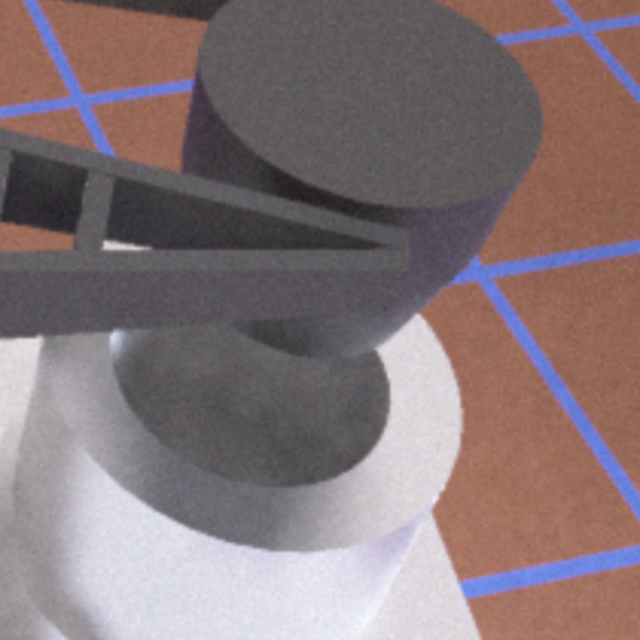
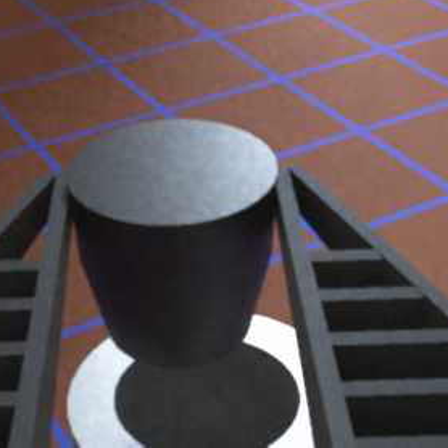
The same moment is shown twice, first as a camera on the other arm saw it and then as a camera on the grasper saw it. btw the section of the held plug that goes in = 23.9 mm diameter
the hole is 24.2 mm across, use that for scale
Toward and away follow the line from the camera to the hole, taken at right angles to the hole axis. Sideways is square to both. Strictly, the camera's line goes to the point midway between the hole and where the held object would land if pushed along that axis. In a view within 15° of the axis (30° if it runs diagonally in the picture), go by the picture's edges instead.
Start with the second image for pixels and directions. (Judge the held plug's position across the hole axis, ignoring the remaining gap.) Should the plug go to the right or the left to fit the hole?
It should go to the right.
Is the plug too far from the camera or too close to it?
Too far from the camera, by 2 mm.
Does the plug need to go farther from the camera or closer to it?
Closer to the camera, by 2 mm.
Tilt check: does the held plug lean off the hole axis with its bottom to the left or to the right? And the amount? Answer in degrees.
1 degree right
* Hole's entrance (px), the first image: (249, 367)
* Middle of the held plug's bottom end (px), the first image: (299, 271)
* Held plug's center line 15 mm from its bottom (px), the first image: (343, 149)
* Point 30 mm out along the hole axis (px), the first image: (334, 131)
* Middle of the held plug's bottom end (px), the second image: (179, 321)
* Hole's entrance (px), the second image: (206, 395)
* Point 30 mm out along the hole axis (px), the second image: (200, 192)
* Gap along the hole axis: 10 mm
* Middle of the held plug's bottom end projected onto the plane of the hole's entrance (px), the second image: (182, 386)
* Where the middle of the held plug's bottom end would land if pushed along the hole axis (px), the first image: (272, 343)
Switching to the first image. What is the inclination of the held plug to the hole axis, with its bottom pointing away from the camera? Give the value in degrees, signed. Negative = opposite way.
0
